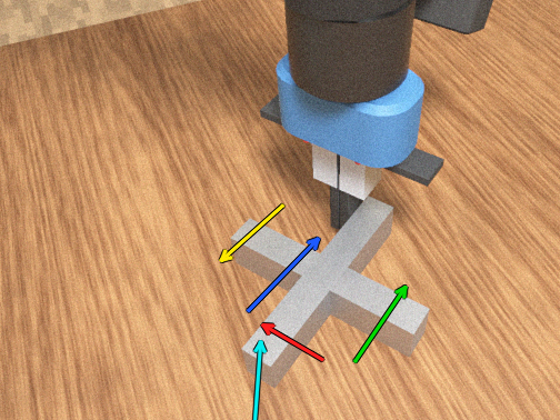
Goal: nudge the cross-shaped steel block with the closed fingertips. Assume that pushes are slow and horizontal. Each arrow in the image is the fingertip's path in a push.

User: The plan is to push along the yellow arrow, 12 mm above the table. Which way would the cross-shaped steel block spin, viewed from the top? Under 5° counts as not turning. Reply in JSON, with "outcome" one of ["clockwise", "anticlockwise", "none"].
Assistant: {"outcome": "anticlockwise"}
